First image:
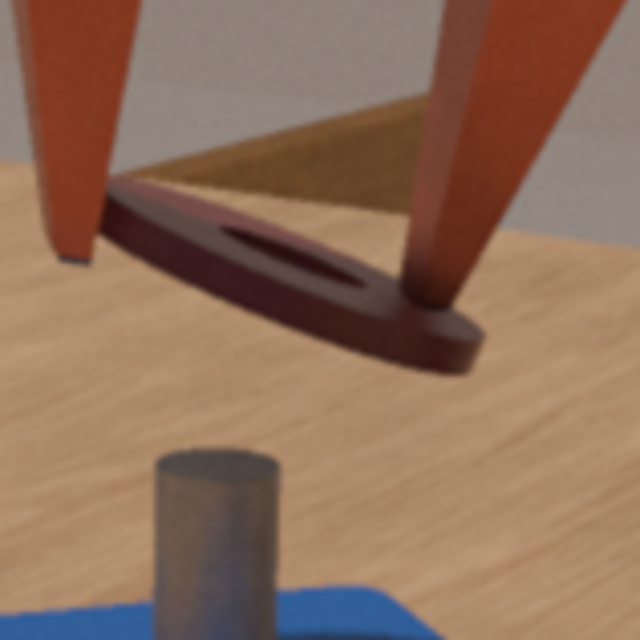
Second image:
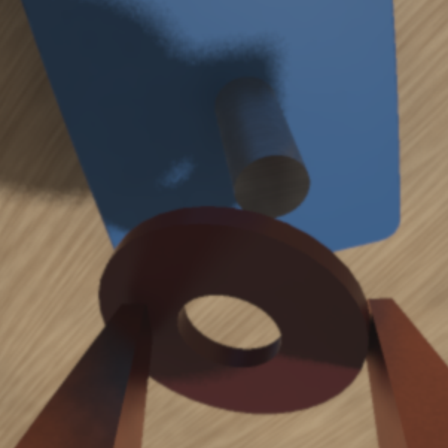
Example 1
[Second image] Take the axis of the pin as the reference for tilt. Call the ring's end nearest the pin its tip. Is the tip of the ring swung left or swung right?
It's swung right.

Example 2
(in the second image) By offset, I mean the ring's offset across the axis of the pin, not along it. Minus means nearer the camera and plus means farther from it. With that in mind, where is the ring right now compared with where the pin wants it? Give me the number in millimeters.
+14 mm

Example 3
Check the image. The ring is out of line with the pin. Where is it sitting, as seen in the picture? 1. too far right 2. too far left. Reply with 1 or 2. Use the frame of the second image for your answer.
2
